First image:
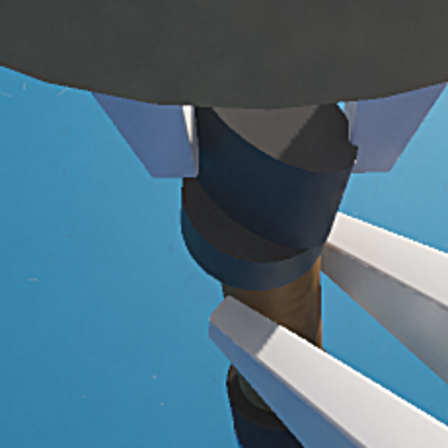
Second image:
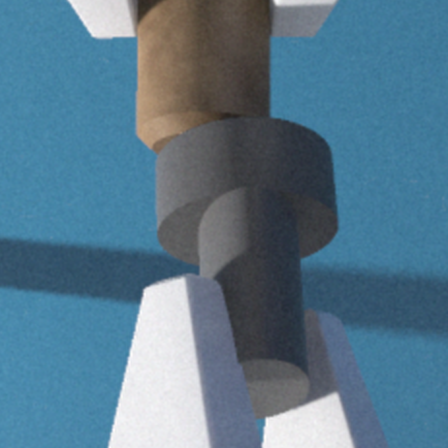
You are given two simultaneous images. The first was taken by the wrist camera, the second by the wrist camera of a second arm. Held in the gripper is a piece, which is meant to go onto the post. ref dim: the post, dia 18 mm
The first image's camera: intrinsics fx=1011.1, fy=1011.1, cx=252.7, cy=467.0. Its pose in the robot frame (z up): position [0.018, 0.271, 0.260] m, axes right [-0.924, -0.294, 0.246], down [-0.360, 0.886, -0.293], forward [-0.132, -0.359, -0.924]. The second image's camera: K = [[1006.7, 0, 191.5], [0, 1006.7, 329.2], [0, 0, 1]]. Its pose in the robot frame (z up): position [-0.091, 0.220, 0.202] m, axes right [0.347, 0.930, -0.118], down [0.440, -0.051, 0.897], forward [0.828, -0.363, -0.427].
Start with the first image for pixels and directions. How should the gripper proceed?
Tilt the piece's back end 8 degrees left and 11 degrees farther from the camera, pivoting on its leading end. Shift the piece 2 mm right and 6 mm farther from the camera. Then push it straight on.
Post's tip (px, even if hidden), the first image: [262, 205]
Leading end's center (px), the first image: [253, 223]
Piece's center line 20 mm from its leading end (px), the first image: [266, 154]
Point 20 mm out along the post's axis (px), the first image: [253, 115]
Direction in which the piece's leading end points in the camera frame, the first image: [-0.09, 0.24, 0.97]
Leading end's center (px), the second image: [243, 163]
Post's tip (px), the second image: [203, 148]
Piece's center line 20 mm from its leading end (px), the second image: [251, 304]
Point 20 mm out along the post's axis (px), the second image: [203, 295]
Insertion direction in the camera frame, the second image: [0.00, -0.99, 0.12]
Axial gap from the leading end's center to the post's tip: 3 mm
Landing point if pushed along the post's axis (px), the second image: [243, 142]
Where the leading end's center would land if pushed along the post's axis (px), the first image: [255, 234]

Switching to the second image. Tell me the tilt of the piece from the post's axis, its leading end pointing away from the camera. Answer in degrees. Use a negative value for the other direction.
14

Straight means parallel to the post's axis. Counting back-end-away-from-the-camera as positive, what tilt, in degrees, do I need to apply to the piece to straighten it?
14 degrees
